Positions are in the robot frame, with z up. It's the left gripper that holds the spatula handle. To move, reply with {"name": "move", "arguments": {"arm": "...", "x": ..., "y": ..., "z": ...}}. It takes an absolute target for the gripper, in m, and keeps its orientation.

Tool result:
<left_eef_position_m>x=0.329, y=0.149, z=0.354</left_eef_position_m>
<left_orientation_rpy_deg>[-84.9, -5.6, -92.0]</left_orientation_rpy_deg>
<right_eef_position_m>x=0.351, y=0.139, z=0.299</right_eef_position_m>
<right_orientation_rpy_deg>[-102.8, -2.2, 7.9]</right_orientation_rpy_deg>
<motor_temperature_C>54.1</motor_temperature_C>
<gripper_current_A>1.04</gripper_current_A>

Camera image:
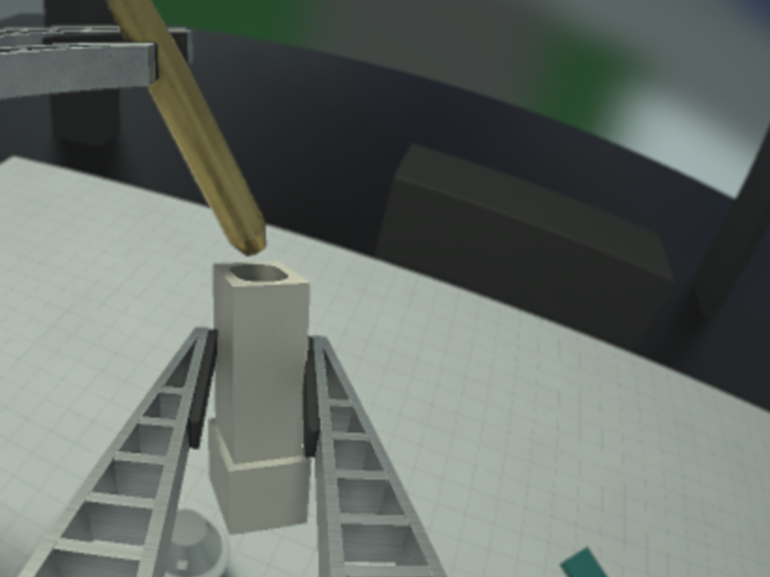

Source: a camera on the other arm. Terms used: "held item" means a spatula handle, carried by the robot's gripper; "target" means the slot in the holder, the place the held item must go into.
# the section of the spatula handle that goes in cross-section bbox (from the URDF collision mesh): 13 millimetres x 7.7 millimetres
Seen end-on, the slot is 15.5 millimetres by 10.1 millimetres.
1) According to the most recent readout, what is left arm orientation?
[-84.9, -5.6, -92.0]
